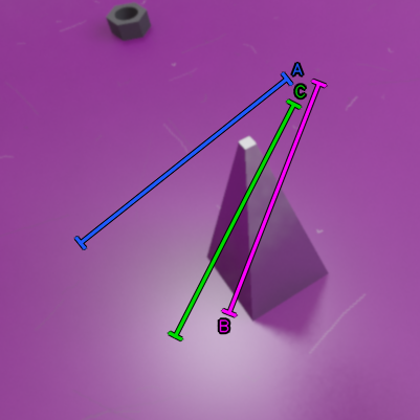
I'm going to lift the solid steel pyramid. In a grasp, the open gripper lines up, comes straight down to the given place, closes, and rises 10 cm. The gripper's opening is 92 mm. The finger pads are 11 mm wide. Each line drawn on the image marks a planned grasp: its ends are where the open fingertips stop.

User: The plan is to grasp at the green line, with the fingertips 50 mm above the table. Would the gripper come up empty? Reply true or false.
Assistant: false
